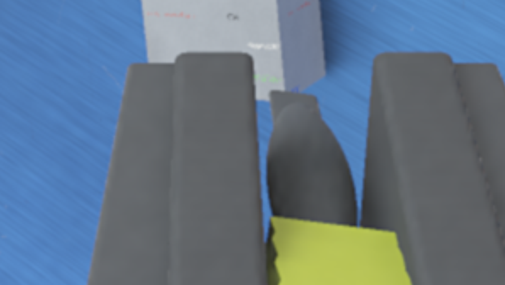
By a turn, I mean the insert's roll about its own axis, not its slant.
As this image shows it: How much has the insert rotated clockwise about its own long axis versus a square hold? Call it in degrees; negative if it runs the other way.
7.9
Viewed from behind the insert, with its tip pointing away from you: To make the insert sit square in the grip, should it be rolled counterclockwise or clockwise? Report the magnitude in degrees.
Counterclockwise, 7.9°
